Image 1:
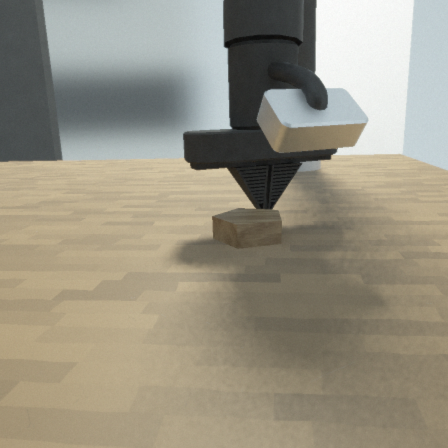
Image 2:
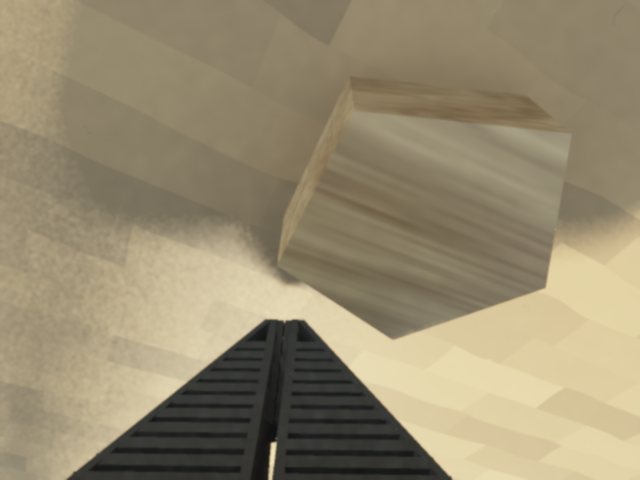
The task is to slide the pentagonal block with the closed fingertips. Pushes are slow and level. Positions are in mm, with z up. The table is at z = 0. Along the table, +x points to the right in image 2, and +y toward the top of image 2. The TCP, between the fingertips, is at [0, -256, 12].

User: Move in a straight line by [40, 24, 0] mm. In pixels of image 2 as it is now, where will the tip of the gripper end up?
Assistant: [455, 261]

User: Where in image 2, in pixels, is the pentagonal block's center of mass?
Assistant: [416, 215]

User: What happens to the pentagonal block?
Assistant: It slides, and turns counterclockwise by about 45° (seen from above).

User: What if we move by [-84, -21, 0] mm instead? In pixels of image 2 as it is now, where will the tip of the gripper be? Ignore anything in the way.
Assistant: [7, 374]
